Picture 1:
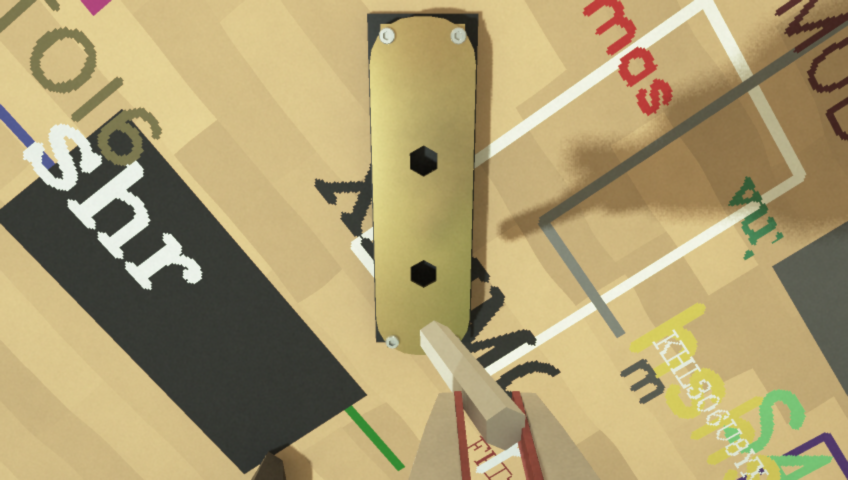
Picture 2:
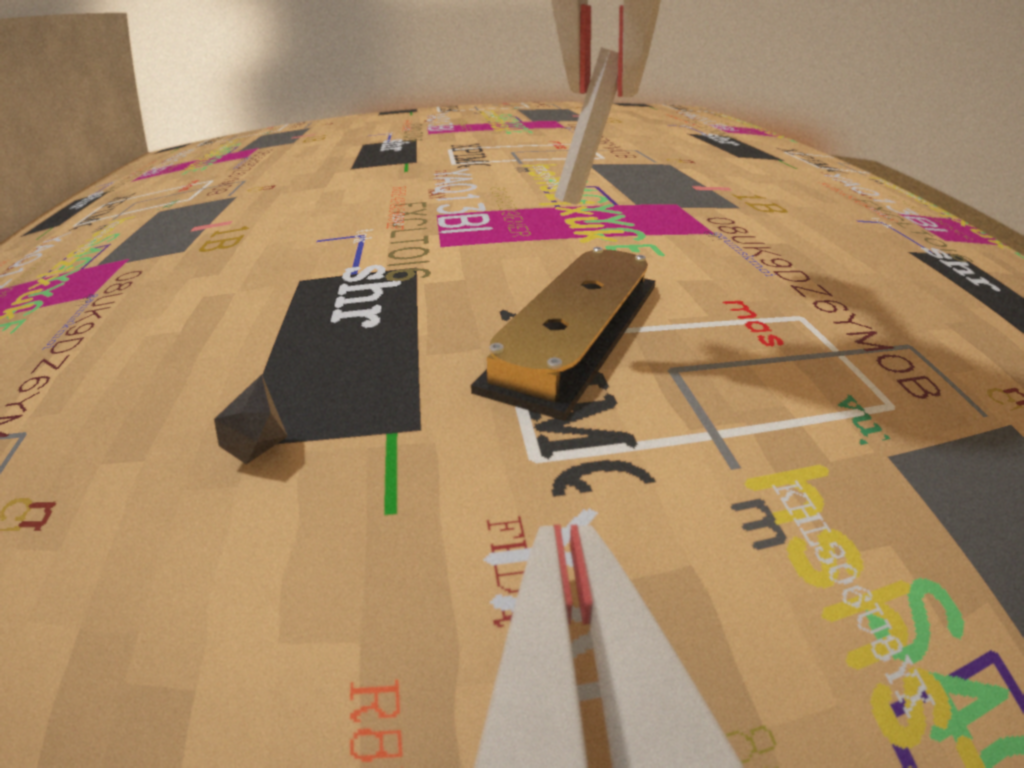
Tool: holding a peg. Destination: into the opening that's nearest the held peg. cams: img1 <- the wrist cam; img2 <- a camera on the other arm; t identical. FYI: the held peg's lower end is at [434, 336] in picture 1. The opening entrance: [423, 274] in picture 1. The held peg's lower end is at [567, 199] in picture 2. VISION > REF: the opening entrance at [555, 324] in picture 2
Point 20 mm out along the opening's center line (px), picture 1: [423, 297]
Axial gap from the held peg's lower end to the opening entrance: 47.4 mm

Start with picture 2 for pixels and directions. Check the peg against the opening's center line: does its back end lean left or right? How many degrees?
Right, 15.6 degrees
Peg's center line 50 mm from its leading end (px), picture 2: [613, 54]

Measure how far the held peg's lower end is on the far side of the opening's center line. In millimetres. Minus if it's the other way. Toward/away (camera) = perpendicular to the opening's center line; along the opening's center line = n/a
-0.6

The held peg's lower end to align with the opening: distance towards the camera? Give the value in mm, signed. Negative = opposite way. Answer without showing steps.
-0.6
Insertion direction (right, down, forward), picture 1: [0.00, -0.31, 0.95]
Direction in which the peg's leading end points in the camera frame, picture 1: [-0.24, -0.19, 0.95]

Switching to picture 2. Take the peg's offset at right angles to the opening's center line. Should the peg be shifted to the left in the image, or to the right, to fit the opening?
It should be shifted to the left.

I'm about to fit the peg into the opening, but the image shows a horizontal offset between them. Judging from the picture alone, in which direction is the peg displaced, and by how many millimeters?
Right, 2.8 mm.
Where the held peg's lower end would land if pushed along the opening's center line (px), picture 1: [432, 272]
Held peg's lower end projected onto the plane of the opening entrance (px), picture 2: [563, 325]
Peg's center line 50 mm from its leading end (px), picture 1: [503, 426]

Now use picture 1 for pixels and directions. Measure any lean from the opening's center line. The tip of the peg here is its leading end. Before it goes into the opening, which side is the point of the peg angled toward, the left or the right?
It's angled toward the left.

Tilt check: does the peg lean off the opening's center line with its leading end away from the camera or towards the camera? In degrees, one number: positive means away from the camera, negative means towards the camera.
6.6

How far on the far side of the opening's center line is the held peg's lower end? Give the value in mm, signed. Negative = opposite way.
-0.5

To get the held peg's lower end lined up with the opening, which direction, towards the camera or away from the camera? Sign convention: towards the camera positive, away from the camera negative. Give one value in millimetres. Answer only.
-0.5
